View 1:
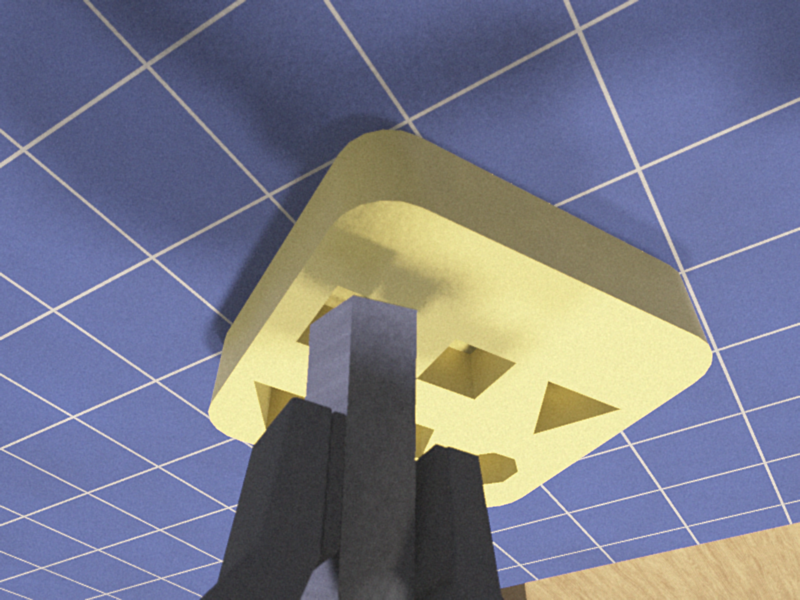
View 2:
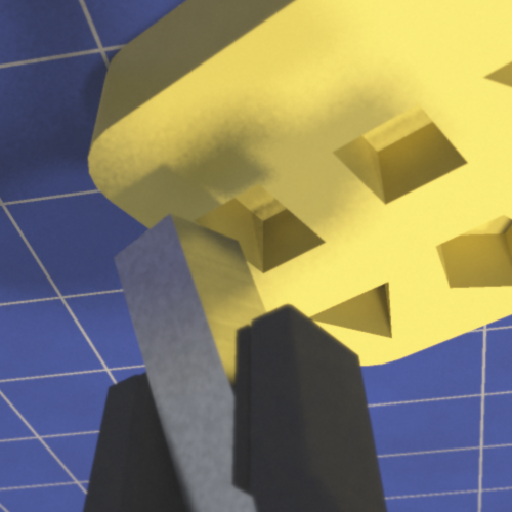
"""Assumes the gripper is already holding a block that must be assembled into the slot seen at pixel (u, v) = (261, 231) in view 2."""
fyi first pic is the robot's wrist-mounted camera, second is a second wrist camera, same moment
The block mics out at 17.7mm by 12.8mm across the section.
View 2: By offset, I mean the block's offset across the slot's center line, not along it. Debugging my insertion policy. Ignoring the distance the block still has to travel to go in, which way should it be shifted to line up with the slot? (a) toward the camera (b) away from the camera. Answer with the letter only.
b
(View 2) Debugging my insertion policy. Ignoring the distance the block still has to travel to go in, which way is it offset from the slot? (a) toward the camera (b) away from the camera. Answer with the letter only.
a
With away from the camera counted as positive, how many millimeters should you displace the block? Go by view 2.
8.5 mm
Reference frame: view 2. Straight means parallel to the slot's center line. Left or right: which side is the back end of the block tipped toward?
Right
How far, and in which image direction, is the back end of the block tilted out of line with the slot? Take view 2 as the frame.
20.1° to the right
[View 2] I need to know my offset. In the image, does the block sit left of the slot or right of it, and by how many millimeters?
Left of it, 14.5 mm
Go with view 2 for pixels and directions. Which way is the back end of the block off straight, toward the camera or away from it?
Away from the camera, by 7.8°.
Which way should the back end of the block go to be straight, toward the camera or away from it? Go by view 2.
Toward the camera, by 7.8°.
